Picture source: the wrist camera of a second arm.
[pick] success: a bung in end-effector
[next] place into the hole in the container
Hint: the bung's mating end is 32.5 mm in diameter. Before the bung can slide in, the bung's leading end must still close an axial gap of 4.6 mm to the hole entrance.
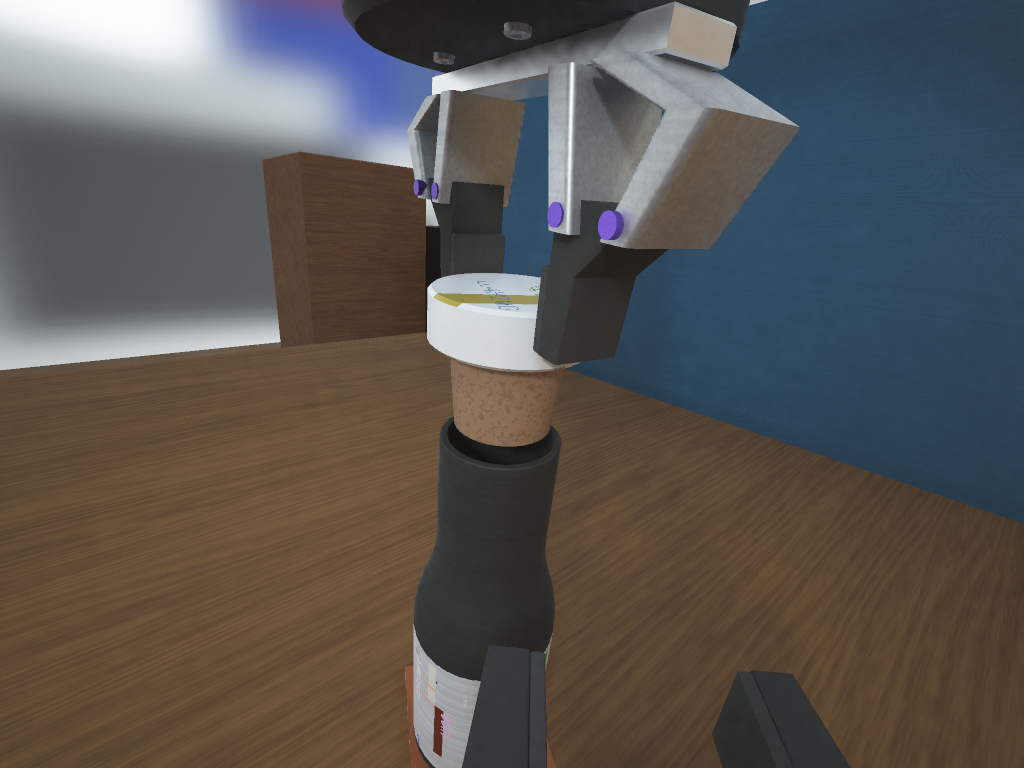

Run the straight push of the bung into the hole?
Yes. It's lined up and straight, so guide it straight in.
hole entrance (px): (501, 434)
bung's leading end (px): (502, 421)
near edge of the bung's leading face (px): (500, 446)
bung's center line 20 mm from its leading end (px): (507, 359)
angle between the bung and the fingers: 0.0 degrees
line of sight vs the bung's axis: 61.6 degrees
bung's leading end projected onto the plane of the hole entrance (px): (501, 434)
